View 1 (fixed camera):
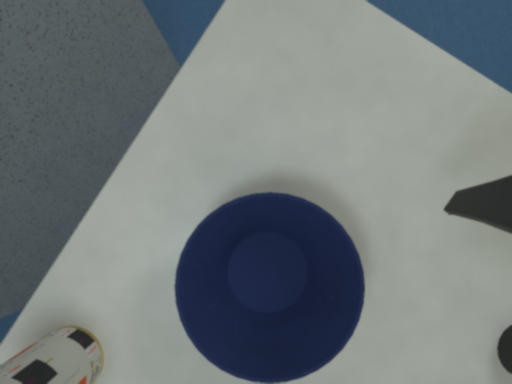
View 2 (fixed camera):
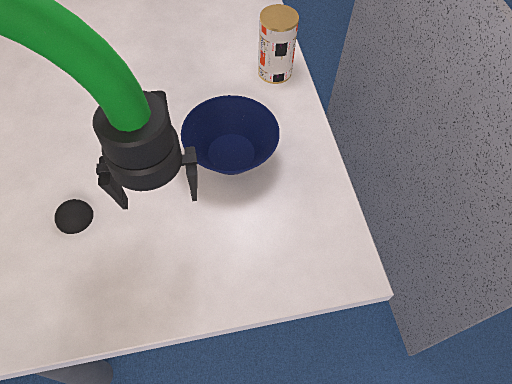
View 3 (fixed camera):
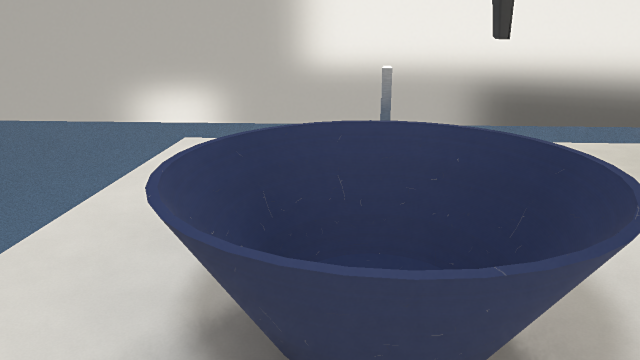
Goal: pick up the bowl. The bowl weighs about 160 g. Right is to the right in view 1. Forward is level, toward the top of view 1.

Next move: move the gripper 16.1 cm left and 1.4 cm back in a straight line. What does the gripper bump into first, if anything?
Nothing
